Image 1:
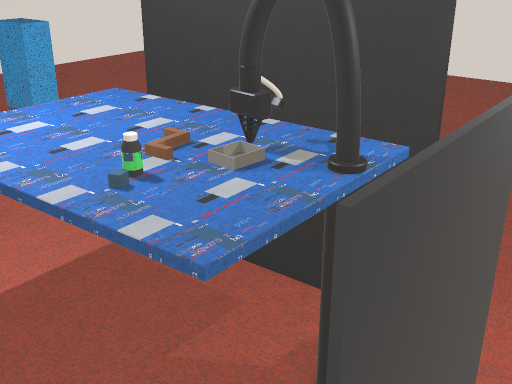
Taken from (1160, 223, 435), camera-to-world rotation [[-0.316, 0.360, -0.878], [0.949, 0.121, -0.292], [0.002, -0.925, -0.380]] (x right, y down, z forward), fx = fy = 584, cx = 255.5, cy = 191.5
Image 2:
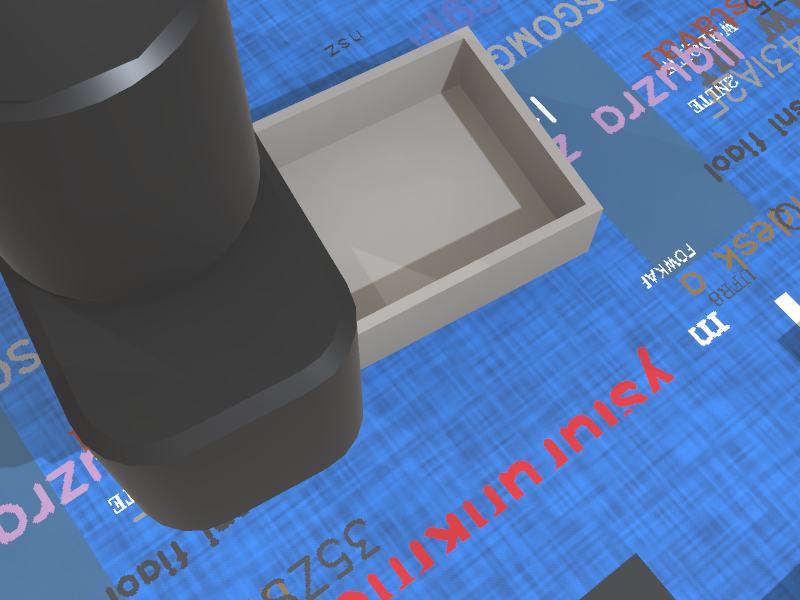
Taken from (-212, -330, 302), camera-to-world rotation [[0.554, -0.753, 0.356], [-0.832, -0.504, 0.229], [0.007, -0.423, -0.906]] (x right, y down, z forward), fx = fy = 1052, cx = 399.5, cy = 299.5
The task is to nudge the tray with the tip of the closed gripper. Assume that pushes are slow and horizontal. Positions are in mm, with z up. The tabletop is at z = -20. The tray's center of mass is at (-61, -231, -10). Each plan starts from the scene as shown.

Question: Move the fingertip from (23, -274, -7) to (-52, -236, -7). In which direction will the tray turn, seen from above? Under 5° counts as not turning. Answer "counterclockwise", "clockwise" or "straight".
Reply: straight

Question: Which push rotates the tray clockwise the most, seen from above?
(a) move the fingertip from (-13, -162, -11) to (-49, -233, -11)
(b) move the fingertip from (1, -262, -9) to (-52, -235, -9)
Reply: (a)

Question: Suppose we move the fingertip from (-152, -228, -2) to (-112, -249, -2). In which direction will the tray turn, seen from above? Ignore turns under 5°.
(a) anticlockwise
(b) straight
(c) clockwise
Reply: a

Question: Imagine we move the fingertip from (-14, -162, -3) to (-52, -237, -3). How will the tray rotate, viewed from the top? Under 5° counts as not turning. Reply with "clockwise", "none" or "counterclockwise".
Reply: clockwise

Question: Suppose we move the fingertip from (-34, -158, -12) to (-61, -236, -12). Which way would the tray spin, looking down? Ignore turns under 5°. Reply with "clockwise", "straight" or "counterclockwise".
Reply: straight

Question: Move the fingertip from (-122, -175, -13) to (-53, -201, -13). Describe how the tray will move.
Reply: It slides, and turns clockwise by about 15° (seen from above).

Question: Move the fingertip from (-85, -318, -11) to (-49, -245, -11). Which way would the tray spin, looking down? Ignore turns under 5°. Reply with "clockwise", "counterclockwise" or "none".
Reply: counterclockwise

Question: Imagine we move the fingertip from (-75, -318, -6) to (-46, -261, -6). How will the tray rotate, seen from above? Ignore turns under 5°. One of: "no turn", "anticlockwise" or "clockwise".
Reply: anticlockwise

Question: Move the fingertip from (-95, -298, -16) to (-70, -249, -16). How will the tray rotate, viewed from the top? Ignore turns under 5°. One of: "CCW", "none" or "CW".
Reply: none

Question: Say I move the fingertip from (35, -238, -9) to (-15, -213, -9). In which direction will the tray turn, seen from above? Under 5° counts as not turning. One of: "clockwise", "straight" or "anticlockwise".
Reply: anticlockwise

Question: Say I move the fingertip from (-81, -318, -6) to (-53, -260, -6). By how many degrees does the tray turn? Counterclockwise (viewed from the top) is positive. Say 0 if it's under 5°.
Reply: 12
